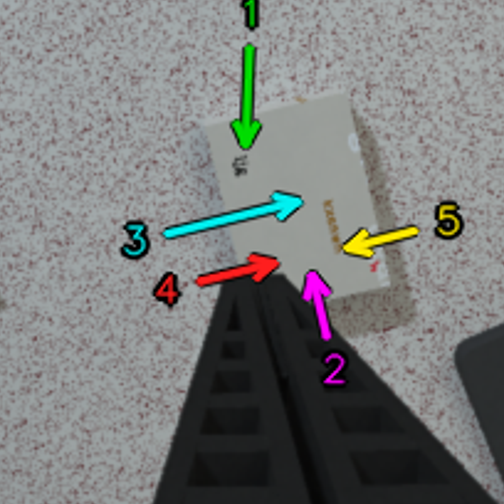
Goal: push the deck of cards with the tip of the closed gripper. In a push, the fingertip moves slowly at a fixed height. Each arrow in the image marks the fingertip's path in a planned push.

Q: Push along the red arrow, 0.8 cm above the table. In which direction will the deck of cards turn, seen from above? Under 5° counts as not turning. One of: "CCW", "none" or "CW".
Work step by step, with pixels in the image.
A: The push goes from (200, 281) to (273, 263).
In the image, it goes mostly right.
The center of mass is at (295, 201).
The push's line passes below the center of mass.
Pushing right, below the center of mass, turns it counterclockwise.
Answer: CCW
